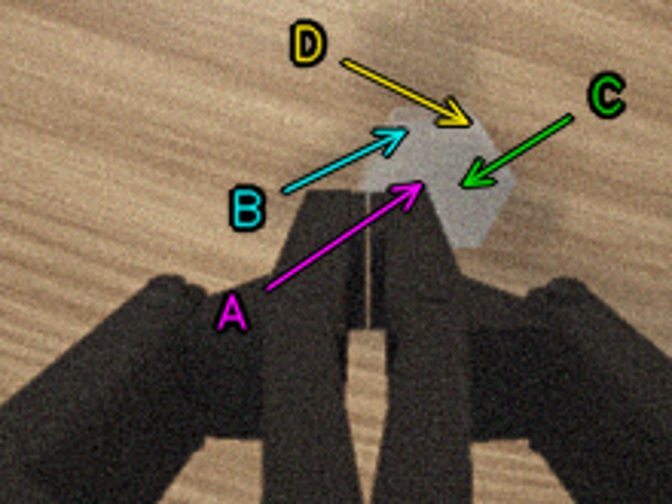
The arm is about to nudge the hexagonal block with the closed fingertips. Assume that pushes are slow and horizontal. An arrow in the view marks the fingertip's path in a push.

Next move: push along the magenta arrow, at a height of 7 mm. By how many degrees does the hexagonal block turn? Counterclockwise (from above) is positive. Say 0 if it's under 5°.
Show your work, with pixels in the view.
The push goes from (267, 288) to (419, 186).
In the view, it goes mostly right.
The center of mass is at (435, 176).
The push's line passes through the center of mass.
Pushing right, through the center of mass, slides it with almost no turn.
Answer: 0
